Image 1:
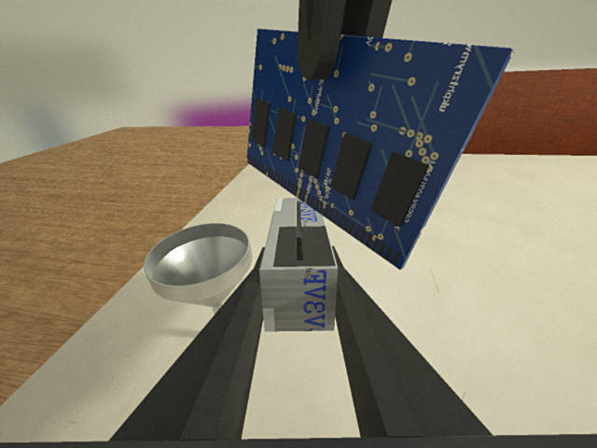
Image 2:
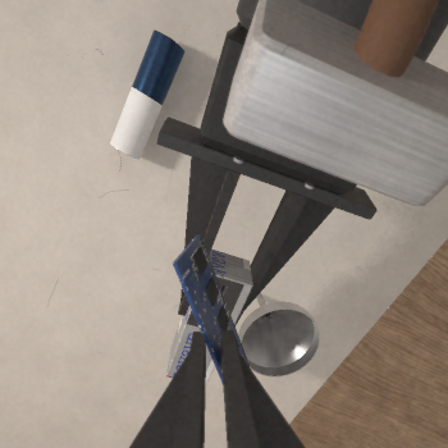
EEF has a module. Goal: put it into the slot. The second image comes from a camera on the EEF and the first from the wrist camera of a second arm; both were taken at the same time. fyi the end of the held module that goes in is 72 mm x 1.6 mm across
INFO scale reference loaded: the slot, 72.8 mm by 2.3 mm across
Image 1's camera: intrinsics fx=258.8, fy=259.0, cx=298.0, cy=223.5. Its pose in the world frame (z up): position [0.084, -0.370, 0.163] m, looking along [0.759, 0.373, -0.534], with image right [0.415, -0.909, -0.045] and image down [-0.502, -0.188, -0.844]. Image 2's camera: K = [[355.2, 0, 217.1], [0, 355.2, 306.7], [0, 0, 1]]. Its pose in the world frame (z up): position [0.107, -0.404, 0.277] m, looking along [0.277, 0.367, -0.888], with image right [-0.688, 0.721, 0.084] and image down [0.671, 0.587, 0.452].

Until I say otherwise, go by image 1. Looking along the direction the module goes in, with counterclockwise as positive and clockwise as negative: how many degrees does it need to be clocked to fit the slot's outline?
-40°
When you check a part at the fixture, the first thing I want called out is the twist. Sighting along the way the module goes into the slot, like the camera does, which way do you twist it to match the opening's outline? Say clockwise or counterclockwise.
clockwise
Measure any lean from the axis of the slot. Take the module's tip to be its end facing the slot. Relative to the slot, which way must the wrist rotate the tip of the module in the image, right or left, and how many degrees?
Right, 11 degrees
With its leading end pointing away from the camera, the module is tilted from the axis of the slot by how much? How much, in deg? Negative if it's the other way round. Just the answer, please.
+8
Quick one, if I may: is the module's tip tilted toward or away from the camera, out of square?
Away
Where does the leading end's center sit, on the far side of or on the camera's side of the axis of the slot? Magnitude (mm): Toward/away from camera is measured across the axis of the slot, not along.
camera's side, 40.8 mm
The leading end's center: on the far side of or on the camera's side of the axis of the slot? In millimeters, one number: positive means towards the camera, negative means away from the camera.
+40.8
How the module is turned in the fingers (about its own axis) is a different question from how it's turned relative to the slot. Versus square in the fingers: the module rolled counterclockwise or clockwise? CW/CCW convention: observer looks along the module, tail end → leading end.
counterclockwise
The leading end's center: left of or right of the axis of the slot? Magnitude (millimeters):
right, 2.4 mm
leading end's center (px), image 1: (304, 201)
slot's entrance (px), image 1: (298, 222)
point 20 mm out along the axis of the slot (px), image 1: (298, 183)
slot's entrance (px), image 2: (205, 335)
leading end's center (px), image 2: (225, 304)
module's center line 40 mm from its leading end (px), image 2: (212, 346)
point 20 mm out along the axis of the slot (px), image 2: (203, 358)
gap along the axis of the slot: 24.1 mm
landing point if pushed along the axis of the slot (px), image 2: (224, 279)
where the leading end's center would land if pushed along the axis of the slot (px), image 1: (304, 266)
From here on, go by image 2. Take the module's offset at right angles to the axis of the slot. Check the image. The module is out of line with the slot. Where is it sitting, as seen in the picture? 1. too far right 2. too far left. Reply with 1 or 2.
1
